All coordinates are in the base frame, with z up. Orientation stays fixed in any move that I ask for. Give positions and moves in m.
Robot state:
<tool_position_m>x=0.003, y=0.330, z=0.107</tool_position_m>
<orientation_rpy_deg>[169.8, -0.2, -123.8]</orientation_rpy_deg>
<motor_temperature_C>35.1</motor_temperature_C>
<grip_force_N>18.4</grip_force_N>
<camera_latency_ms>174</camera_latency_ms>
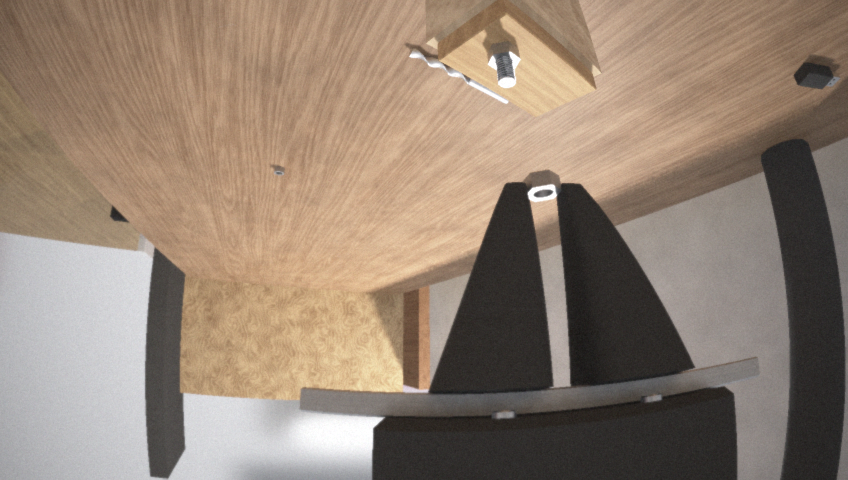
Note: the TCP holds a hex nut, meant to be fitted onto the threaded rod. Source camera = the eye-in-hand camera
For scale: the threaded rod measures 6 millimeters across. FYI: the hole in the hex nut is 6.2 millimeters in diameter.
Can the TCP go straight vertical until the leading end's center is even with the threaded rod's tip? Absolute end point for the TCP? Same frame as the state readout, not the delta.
x=0.003, y=0.330, z=0.073

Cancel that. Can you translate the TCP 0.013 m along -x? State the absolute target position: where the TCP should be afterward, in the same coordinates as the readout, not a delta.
x=-0.010, y=0.330, z=0.107
